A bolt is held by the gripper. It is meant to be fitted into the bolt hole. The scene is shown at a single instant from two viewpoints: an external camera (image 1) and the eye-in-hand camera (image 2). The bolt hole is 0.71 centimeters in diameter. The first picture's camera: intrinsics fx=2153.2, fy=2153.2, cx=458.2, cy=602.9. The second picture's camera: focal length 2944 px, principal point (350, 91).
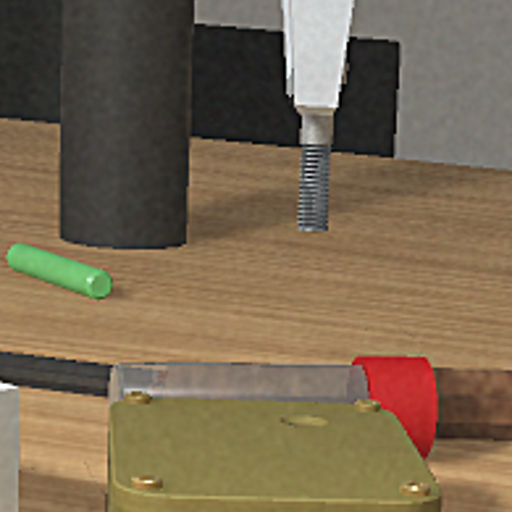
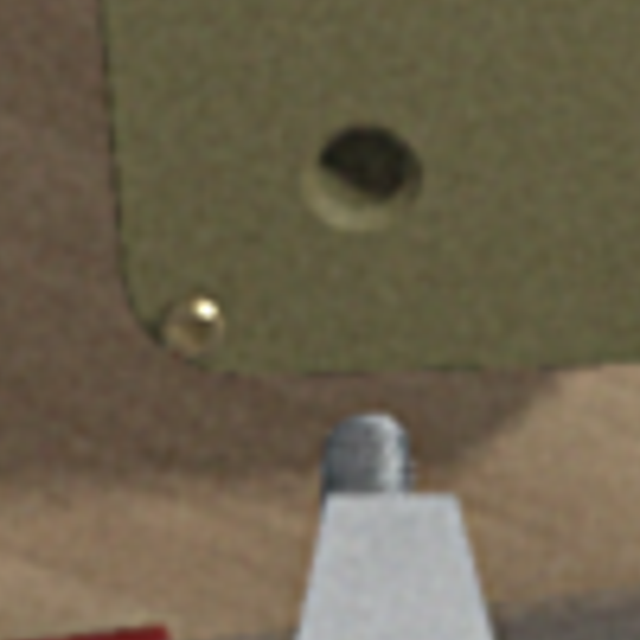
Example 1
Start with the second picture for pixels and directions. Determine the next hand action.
It's lined up and straight, so guide it straight in.
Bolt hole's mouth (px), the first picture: (304, 421)
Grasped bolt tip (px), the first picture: (312, 229)
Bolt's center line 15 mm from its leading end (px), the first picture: (316, 147)
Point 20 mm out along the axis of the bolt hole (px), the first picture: (309, 317)
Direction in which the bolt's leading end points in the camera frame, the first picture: [-0.07, 0.95, 0.29]
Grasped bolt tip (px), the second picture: (365, 449)
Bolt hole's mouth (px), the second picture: (361, 178)
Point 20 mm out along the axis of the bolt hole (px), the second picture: (362, 317)
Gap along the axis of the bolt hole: 36.4 mm
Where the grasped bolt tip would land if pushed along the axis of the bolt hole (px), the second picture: (363, 176)
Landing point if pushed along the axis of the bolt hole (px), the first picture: (303, 421)
